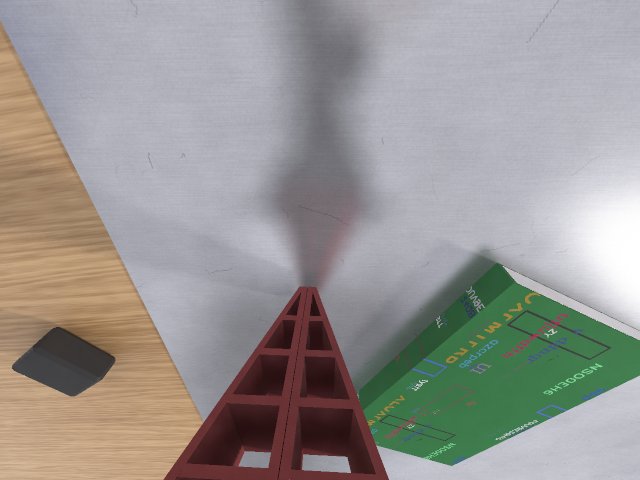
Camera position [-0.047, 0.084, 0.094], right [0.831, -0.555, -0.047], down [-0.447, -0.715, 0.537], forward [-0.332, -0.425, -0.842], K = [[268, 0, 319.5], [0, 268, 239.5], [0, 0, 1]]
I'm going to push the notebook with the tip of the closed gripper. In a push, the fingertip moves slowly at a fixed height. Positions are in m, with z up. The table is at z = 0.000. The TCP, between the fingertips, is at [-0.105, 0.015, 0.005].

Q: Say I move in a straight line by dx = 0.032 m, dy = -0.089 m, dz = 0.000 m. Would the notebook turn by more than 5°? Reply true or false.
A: false
